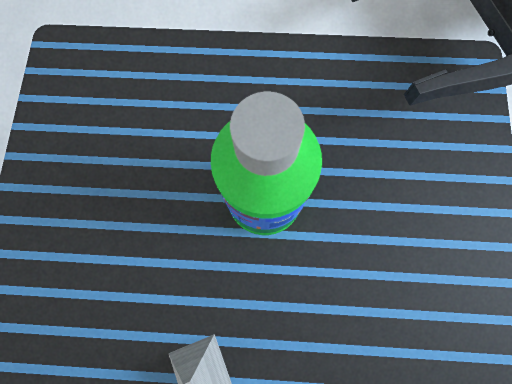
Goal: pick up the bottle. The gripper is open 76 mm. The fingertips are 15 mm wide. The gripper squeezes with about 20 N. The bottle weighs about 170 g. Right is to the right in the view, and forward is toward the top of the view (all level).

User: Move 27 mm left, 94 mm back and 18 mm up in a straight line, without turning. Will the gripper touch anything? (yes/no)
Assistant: no
